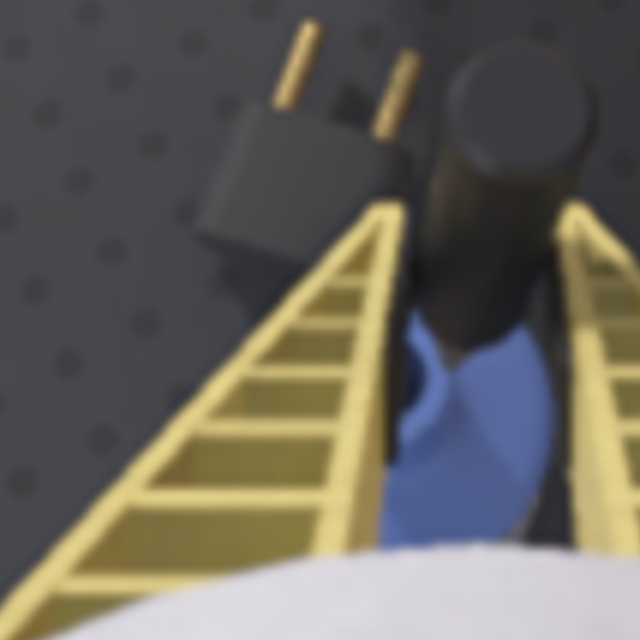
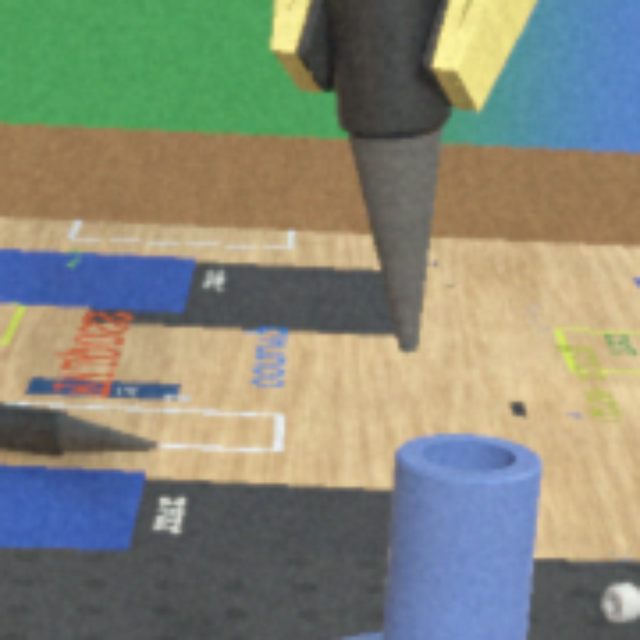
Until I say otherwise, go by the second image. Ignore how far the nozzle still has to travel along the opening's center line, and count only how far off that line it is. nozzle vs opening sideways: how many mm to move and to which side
7.2 mm, right

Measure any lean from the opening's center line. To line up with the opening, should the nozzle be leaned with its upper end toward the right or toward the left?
Its upper end should be leaned toward the right.

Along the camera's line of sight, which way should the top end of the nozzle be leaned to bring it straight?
Away from the camera

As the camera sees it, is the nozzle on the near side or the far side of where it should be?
the far side

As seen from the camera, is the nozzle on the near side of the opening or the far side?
far
